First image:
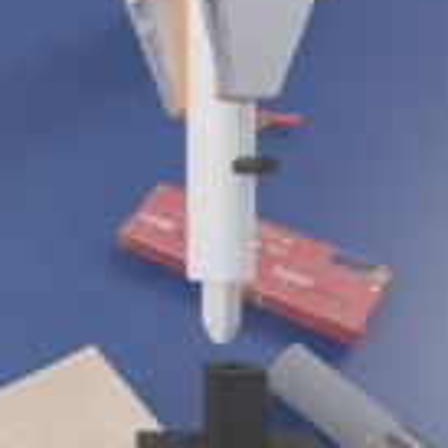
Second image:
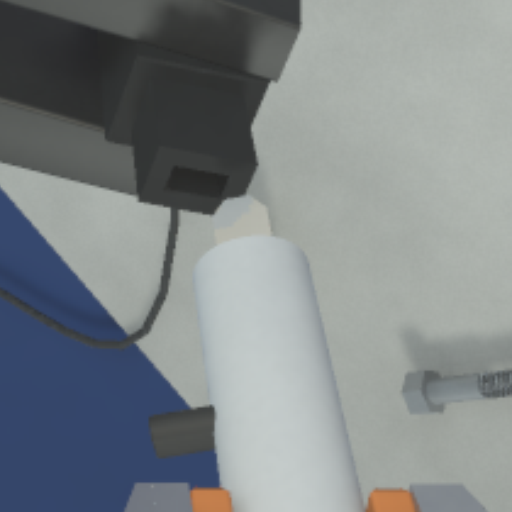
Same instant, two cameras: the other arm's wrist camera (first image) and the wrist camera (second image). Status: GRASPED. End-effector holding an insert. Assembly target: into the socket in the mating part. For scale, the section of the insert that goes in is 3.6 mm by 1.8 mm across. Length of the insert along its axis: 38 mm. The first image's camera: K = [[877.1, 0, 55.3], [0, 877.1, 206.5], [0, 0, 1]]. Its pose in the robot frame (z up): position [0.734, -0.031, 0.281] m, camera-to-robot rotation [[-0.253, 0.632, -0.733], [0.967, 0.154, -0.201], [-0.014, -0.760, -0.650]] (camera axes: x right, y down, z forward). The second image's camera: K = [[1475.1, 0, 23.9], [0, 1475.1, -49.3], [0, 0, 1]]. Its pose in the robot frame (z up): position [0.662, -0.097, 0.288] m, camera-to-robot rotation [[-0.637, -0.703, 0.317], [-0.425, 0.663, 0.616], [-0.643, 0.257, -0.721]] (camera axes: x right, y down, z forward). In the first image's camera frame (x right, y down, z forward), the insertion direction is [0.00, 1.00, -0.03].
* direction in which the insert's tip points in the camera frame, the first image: [0.00, 1.00, -0.03]
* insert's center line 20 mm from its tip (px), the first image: [220, 146]
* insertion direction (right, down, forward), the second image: [0.00, -0.55, 0.84]
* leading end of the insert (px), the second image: [237, 202]
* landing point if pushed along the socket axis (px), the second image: [233, 180]
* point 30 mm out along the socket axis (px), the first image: [233, 66]
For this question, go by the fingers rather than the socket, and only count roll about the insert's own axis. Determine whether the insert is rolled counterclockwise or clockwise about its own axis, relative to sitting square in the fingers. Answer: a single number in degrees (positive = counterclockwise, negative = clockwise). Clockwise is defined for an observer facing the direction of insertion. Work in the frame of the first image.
15
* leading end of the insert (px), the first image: [221, 341]
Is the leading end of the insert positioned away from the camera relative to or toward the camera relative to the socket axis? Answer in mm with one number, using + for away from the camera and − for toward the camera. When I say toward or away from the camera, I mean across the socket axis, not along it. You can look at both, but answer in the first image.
2
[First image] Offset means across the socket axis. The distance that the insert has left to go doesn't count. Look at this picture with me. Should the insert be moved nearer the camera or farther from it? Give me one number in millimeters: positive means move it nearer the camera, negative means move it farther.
+2 mm
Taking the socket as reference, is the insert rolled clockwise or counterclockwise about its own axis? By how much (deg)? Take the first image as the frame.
counterclockwise, 28 deg
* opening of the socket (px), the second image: [197, 183]
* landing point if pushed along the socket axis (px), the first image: [221, 363]
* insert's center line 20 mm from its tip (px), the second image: [282, 449]
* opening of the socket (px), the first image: [234, 366]
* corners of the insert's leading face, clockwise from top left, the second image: [224, 199], [249, 195], [251, 204], [226, 208]
